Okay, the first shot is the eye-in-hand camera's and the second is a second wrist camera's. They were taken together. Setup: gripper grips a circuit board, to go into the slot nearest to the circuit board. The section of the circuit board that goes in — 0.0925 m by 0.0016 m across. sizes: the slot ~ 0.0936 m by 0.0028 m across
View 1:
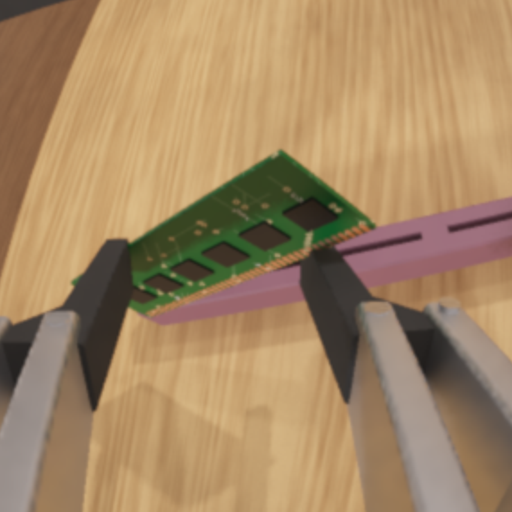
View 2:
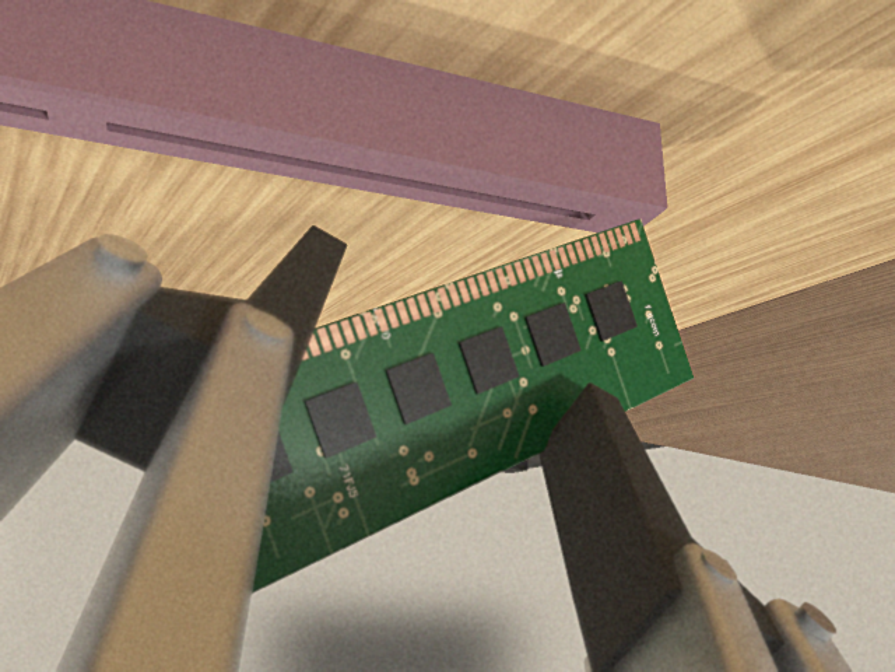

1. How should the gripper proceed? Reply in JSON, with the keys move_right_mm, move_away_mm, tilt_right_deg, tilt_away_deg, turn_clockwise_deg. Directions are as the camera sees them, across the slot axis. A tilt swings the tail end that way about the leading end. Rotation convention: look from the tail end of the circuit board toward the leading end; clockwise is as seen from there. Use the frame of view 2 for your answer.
{"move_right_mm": -12.0, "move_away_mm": 8.9, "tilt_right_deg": -21, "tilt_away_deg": -20, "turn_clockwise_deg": -4}

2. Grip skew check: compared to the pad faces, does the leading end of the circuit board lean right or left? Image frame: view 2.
Left
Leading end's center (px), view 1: (239, 281)
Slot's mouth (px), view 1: (287, 264)
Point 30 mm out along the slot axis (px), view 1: (260, 231)
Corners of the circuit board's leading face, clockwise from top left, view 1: (155, 312), (368, 226), (368, 232), (154, 316)
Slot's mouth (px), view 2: (374, 176)
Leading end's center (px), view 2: (438, 286)
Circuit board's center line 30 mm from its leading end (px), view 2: (497, 453)
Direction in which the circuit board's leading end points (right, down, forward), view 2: [-0.33, -0.94, -0.04]
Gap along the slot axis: 25.6 mm
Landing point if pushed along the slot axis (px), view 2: (440, 153)
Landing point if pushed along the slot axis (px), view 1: (265, 302)

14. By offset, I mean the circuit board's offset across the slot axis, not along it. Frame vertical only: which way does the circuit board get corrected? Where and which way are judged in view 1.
Toward the top
